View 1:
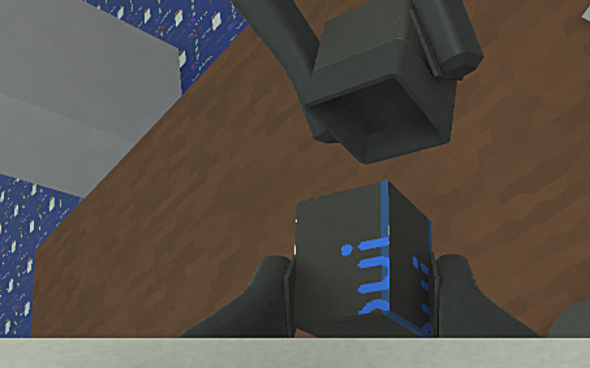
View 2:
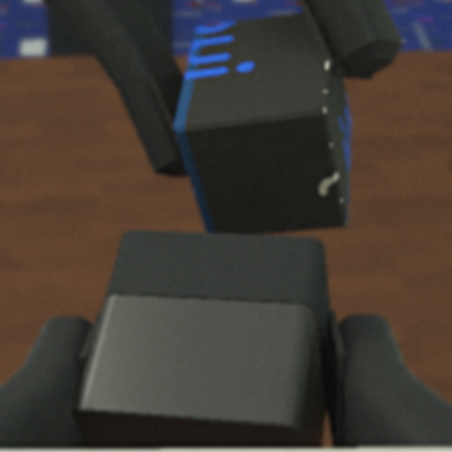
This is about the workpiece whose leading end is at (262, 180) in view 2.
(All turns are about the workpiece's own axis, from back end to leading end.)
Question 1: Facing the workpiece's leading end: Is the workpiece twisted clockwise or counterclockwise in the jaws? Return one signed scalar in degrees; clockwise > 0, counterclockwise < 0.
+26
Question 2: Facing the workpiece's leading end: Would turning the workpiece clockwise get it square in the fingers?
no
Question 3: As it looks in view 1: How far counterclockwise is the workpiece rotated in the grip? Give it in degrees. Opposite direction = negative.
+26
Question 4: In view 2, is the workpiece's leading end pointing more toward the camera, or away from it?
toward
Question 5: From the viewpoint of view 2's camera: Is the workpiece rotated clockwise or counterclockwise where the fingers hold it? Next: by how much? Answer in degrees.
clockwise, 26 degrees
